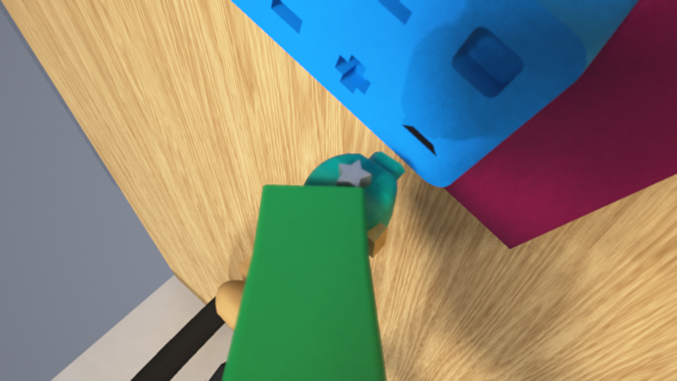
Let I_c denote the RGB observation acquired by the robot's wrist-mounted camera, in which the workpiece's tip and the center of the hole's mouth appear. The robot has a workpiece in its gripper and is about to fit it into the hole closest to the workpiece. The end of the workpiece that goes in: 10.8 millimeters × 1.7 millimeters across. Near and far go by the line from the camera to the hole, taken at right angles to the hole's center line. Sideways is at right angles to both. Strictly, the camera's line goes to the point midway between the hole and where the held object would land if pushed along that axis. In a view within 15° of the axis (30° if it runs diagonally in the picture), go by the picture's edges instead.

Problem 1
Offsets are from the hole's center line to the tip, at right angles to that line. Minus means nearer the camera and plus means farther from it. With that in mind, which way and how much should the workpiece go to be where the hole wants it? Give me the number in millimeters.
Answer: -6.2 mm
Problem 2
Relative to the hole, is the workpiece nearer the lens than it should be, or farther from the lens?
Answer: Farther
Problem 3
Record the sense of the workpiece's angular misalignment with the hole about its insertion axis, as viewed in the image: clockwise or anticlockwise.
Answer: anticlockwise
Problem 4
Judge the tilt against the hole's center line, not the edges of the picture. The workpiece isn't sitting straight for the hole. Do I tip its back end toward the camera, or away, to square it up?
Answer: Toward
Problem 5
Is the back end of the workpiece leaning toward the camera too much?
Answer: No
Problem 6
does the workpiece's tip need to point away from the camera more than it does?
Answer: yes
